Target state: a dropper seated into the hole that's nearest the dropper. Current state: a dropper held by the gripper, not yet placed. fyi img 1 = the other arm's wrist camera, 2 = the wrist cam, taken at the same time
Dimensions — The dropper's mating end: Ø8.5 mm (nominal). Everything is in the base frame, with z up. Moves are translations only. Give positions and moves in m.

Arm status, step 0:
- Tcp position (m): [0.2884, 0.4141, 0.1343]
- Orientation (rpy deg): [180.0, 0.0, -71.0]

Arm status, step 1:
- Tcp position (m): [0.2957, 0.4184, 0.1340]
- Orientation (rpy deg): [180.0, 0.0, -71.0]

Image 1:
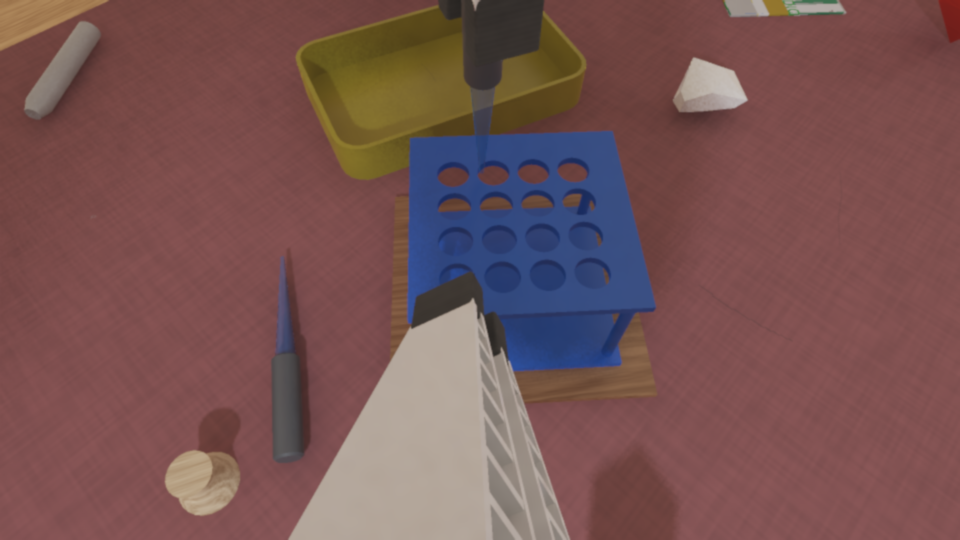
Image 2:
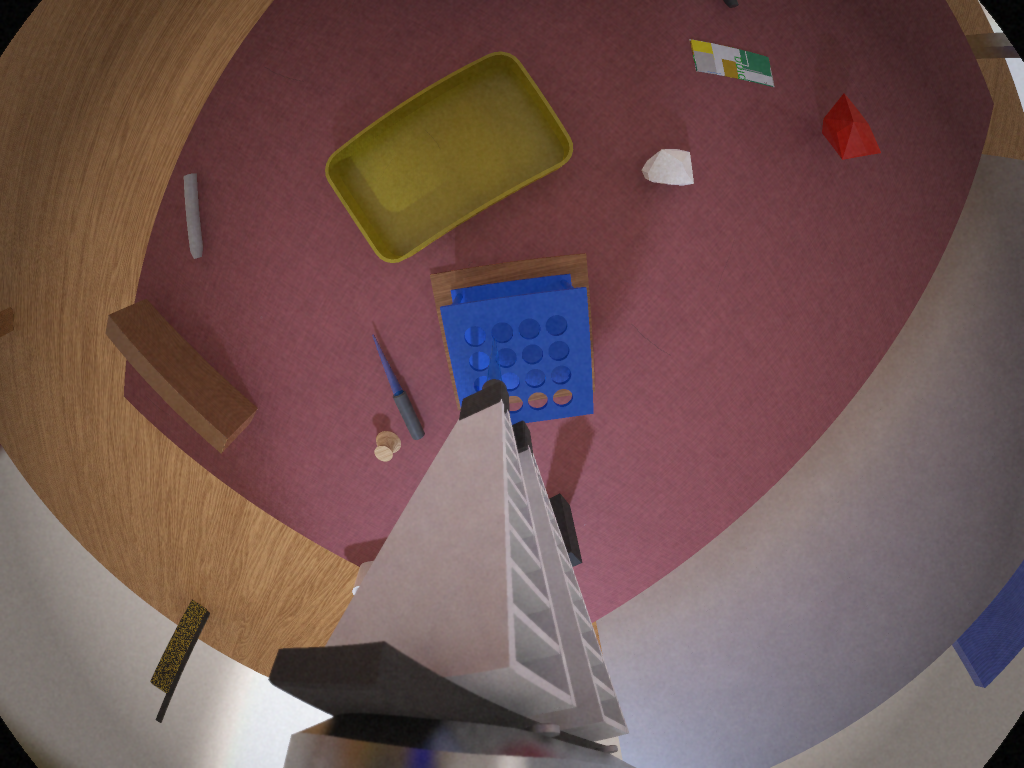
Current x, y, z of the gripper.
[0.2957, 0.4184, 0.1340]
